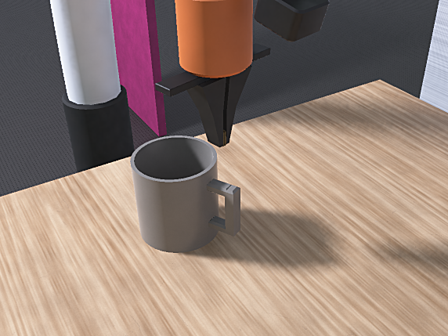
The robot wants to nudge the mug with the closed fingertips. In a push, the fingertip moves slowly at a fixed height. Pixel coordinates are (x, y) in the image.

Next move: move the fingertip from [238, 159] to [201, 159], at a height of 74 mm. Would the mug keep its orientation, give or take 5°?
No.
